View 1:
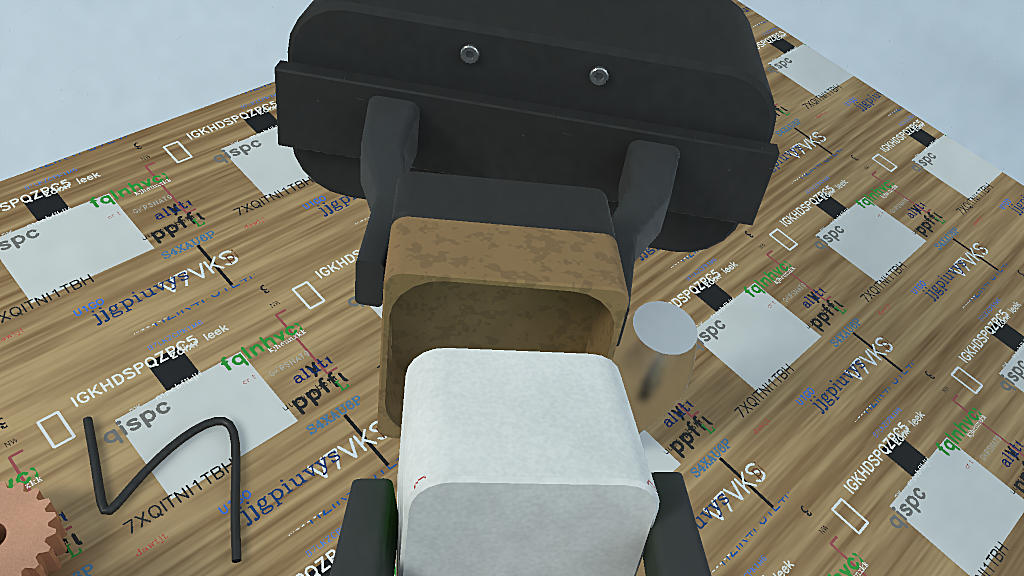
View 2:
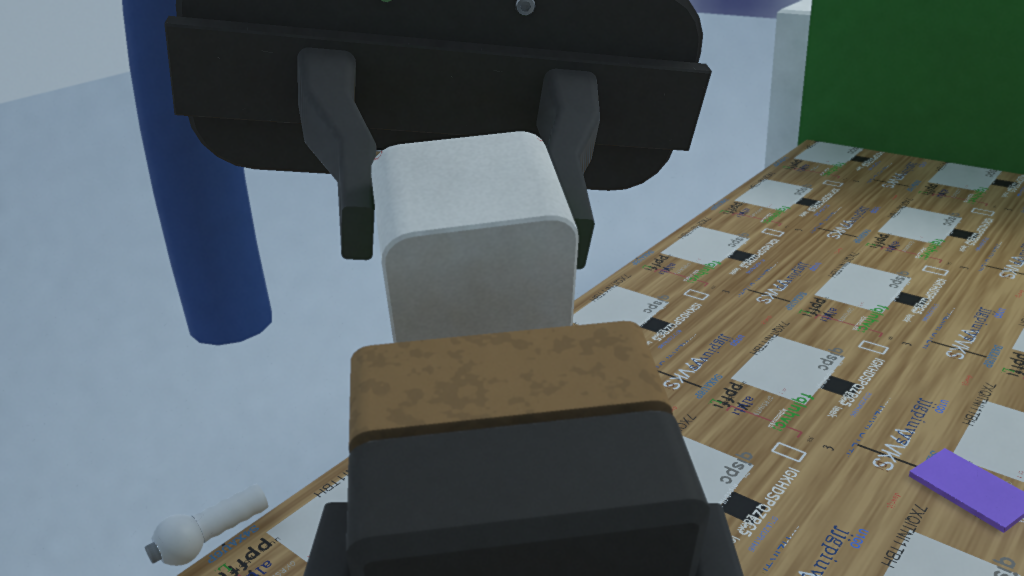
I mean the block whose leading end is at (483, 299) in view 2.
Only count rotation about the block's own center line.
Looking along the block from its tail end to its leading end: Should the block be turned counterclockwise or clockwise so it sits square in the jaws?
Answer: counterclockwise
